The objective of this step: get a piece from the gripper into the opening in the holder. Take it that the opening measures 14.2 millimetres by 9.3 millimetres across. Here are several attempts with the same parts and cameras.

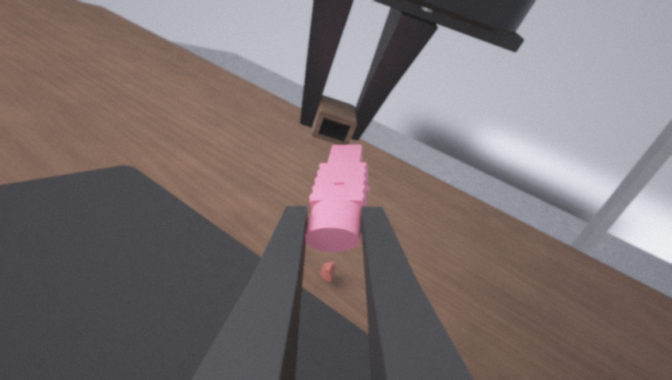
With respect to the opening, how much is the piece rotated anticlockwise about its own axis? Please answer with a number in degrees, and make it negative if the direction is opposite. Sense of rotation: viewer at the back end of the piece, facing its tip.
23.8

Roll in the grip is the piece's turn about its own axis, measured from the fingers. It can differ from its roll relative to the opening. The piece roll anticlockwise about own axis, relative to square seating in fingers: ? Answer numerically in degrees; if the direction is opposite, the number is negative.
4.9

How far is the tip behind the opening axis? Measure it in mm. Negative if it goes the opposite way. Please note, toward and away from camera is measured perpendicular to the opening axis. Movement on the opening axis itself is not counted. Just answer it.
6.4

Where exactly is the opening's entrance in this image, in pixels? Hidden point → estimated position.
[334, 129]

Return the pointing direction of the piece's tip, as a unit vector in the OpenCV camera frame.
[0.12, -0.55, 0.83]

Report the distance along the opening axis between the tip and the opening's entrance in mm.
12.2 mm

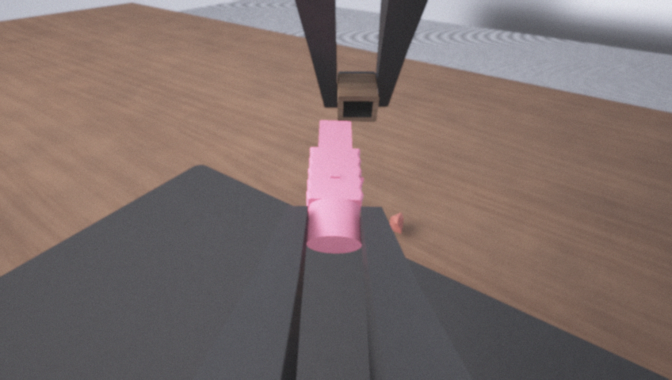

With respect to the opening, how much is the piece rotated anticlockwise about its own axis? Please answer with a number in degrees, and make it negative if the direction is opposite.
-2.3

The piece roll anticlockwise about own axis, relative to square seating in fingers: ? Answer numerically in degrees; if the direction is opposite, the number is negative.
-2.3

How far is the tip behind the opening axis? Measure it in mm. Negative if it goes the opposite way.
0.3

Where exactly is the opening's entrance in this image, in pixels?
[357, 109]

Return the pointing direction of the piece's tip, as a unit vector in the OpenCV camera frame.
[0.01, -0.75, 0.66]

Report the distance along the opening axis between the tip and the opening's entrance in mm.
13.6 mm

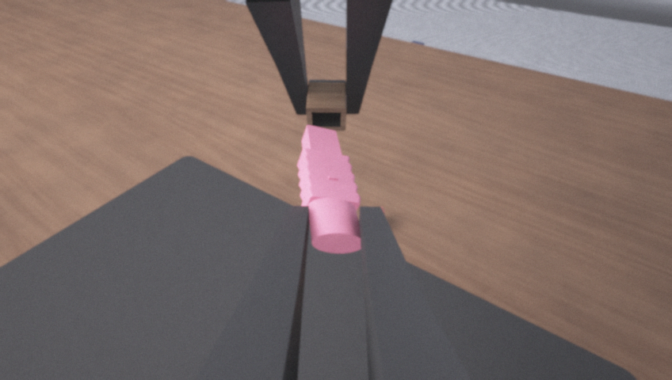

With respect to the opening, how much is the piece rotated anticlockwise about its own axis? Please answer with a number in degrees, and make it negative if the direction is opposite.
-19.9

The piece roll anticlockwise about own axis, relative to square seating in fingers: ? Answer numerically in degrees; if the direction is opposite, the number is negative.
-19.3

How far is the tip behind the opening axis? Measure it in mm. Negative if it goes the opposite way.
-2.0

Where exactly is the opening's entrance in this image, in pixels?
[326, 119]

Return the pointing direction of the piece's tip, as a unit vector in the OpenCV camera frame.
[-0.13, -0.69, 0.71]

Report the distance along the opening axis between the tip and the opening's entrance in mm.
13.5 mm
